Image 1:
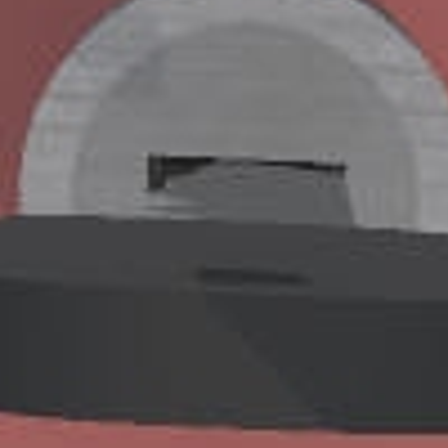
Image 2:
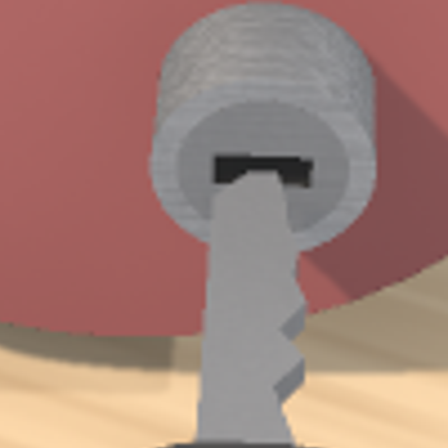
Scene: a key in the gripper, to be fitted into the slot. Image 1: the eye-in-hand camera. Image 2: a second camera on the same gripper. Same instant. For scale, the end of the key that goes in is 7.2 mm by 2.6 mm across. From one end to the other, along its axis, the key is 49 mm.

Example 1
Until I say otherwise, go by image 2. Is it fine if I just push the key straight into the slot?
Yes. It's lined up and straight, so slide it straight in.
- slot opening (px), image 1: [245, 196]
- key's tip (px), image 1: [244, 197]
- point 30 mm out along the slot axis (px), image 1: [242, 284]
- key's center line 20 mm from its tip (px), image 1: [241, 251]
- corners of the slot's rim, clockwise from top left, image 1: [148, 154], [346, 163], [342, 238], [145, 229]
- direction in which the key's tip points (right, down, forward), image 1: [-0.01, -0.08, 1.00]
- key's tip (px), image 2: [262, 185]
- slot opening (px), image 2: [262, 170]
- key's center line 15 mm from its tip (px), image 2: [256, 320]
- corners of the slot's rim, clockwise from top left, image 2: [213, 153], [313, 158], [311, 187], [213, 183]
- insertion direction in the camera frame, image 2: [0.02, -0.73, 0.68]
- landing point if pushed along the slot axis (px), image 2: [263, 171]
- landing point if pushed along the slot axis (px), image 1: [244, 193]
